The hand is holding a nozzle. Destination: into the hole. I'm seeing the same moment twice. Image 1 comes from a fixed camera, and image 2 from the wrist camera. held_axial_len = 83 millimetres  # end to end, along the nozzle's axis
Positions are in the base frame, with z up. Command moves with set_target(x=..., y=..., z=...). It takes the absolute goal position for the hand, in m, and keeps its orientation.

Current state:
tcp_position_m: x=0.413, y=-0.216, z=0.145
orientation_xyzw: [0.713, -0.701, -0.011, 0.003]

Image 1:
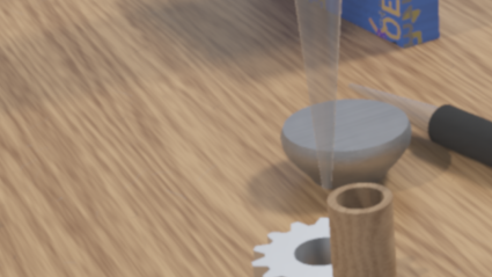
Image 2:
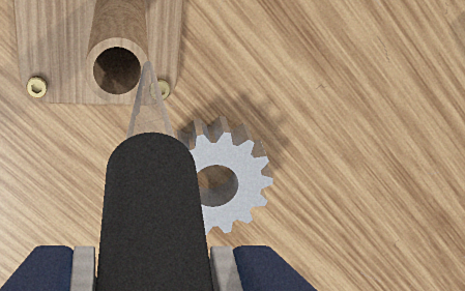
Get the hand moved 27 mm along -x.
set_target(x=0.386, y=-0.216, z=0.145)
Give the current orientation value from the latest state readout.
[0.713, -0.701, -0.011, 0.003]
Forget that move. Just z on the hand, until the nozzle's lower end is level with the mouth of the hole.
set_target(x=0.413, y=-0.216, z=0.142)
